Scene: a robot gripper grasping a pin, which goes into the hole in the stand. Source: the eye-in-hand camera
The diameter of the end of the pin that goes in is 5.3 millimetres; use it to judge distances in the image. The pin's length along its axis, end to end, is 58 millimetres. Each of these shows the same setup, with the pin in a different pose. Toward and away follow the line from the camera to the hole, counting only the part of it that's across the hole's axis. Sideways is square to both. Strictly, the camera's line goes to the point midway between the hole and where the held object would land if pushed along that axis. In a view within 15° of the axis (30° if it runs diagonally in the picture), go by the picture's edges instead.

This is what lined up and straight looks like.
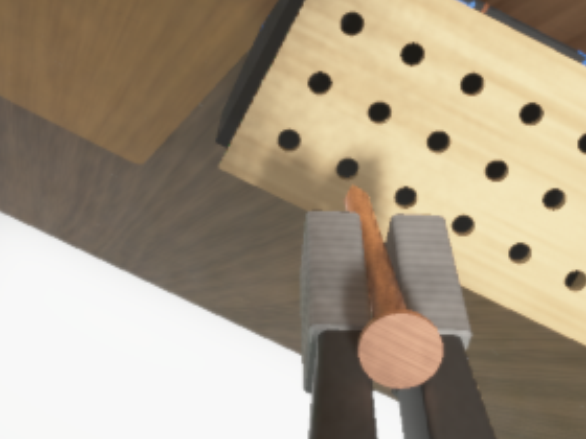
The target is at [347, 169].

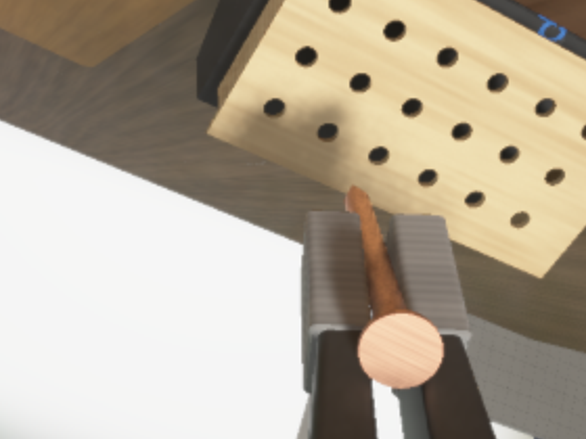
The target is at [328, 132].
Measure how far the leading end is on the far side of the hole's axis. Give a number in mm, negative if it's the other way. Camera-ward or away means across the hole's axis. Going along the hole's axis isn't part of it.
0

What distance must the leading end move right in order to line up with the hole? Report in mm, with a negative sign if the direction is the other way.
-1

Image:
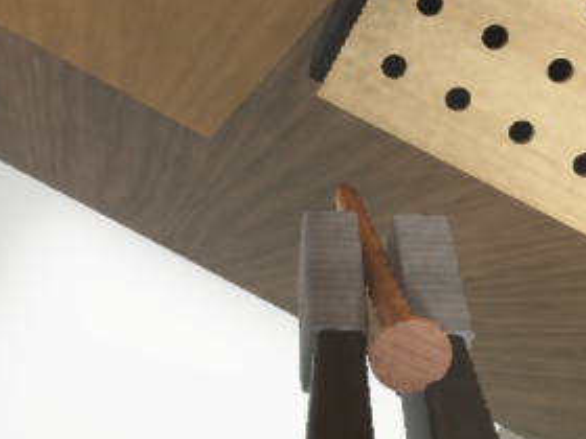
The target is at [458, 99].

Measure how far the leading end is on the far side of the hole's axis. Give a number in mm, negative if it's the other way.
10

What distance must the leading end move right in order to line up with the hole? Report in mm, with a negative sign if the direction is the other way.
30

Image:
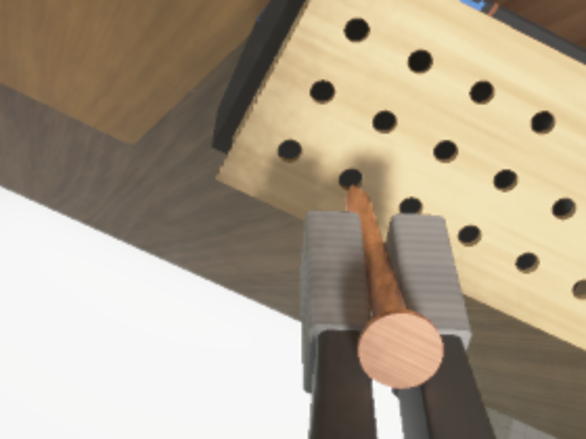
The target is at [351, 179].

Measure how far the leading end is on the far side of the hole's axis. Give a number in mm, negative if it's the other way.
0

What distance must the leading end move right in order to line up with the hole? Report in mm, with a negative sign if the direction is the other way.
0

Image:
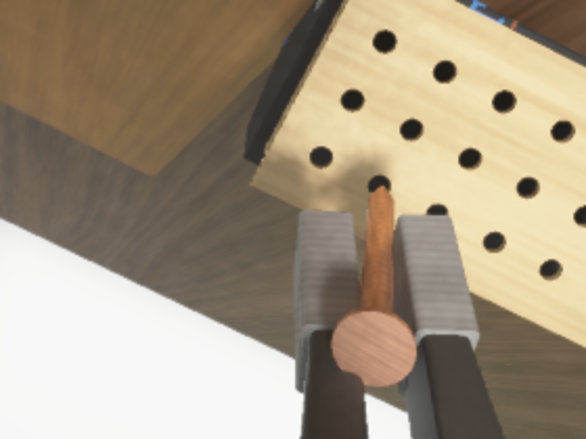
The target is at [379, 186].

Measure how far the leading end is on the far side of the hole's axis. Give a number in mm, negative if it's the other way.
-4

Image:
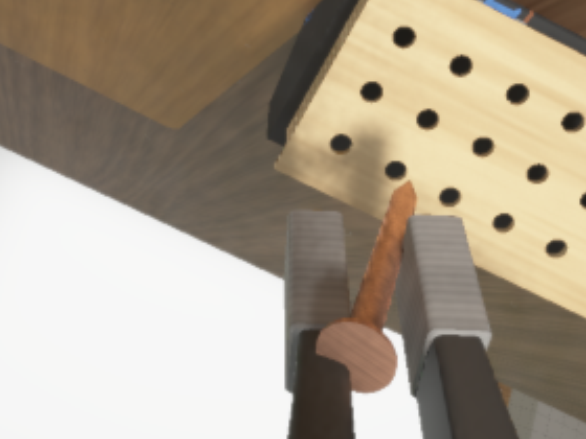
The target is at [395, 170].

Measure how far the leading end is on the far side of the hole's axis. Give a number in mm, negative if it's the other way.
-7

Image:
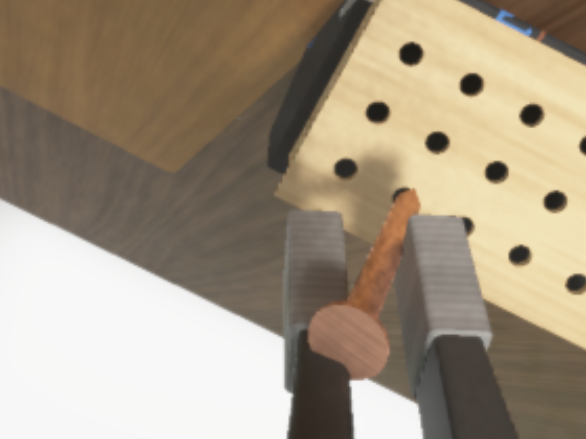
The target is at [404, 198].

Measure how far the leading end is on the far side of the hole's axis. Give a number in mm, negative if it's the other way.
-6

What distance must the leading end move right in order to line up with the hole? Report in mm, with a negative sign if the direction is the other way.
-3

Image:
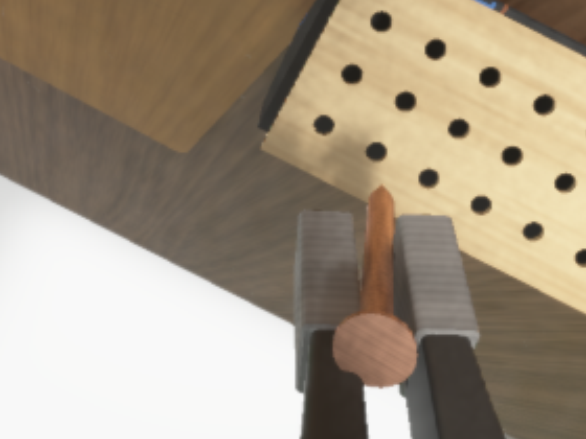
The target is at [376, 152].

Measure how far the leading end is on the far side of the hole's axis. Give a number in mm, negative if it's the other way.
-3

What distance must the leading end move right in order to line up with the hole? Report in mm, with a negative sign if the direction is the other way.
1
